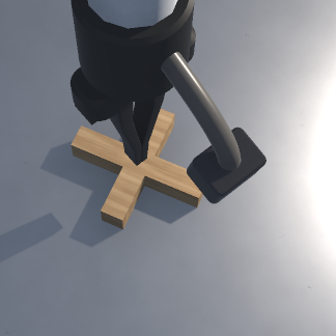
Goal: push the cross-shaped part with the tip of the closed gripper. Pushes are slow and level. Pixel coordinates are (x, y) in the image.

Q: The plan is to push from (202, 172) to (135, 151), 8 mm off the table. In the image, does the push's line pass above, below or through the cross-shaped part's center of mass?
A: Above it

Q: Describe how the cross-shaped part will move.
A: It slides, and turns counterclockwise by about 15° (seen from above).
